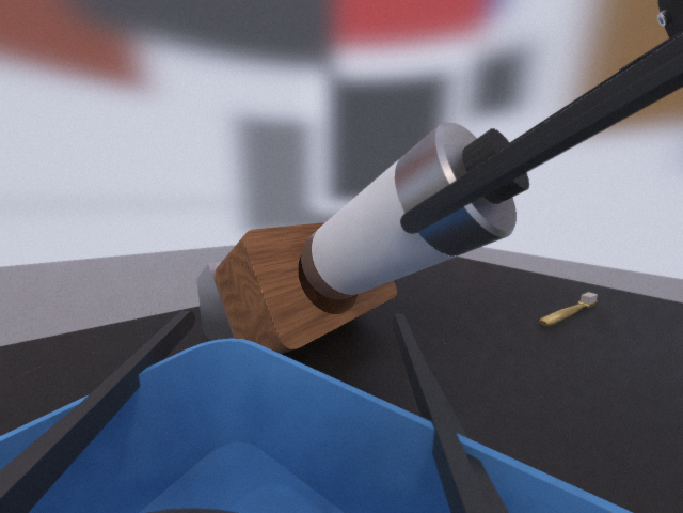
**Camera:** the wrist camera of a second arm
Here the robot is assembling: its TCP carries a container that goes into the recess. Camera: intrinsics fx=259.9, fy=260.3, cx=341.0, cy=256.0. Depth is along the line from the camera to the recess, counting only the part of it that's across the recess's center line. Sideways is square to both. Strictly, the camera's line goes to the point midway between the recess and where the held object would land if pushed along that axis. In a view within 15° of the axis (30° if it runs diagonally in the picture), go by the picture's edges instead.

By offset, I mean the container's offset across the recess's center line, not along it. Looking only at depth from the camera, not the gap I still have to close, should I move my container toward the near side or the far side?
Toward the near side.

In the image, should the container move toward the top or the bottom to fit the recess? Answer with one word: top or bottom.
bottom

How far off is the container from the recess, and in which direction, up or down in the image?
7.9 mm up

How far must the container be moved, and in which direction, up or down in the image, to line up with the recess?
7.9 mm down

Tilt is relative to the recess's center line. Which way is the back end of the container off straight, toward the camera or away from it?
Toward the camera, by 7°.
